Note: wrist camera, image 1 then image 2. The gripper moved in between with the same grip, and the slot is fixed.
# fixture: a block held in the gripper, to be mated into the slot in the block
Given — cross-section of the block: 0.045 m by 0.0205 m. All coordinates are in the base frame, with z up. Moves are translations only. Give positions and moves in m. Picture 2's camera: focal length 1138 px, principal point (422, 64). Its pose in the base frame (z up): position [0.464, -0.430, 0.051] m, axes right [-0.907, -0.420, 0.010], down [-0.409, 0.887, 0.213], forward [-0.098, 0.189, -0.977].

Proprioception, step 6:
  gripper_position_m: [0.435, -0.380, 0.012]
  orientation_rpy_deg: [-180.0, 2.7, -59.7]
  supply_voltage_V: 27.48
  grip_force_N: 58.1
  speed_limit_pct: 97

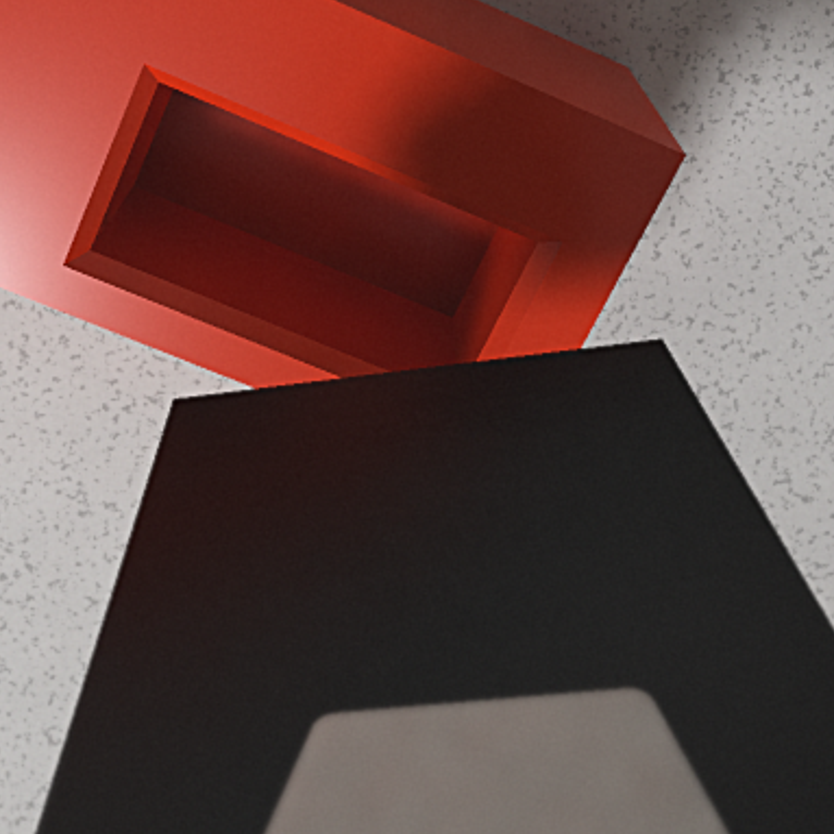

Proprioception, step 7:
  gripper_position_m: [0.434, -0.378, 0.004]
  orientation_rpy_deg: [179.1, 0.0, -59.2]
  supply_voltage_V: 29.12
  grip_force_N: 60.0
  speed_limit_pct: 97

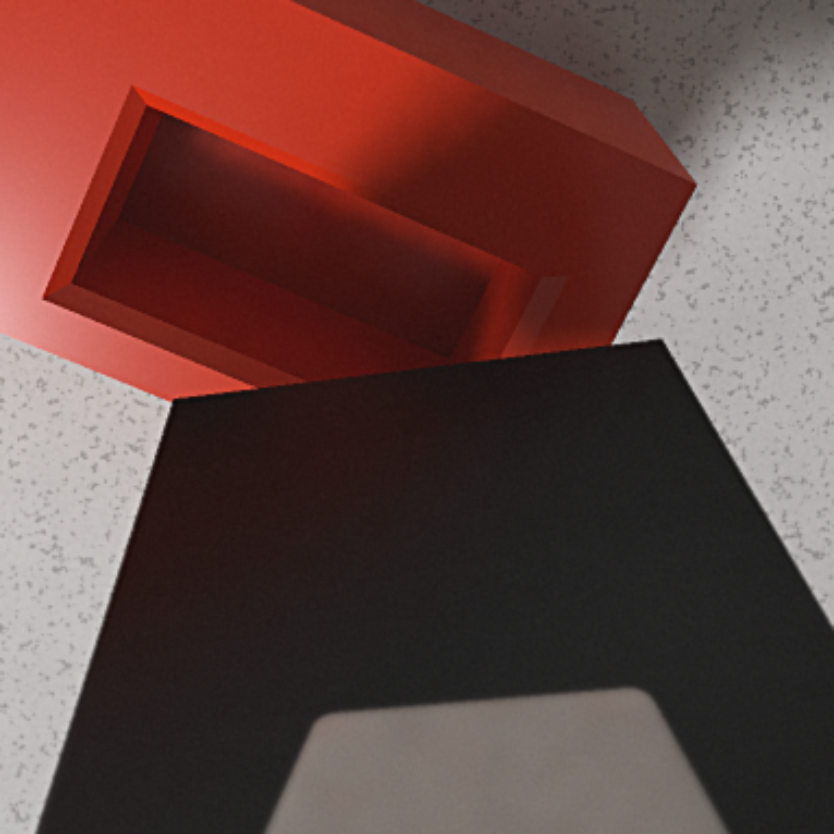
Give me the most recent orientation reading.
[179.1, 0.0, -59.2]
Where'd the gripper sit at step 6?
[0.435, -0.380, 0.012]
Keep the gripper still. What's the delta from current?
[0.000, 0.000, 0.000]
